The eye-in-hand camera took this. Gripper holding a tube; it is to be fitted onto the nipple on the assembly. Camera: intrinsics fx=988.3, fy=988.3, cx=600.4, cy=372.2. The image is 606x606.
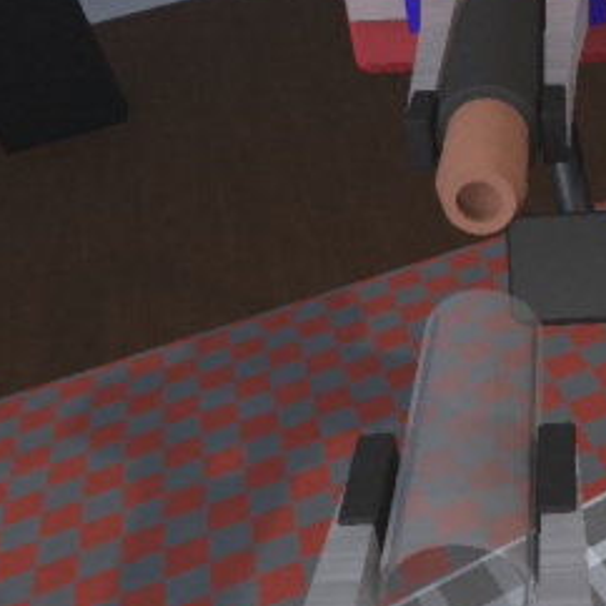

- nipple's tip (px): (479, 202)
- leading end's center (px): (484, 338)
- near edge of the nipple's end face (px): (482, 169)
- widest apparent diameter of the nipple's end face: 73 px
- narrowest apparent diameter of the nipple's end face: 64 px
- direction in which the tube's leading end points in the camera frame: [-0.04, -0.60, 0.80]
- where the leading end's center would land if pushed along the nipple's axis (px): (493, 249)
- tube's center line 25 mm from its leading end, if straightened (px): (474, 437)
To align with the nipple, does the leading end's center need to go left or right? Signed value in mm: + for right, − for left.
-3.6
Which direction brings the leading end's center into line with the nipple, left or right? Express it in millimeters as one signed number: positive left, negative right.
3.6
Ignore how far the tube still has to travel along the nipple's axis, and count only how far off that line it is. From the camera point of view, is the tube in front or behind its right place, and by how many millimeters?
Behind, 9.5 mm
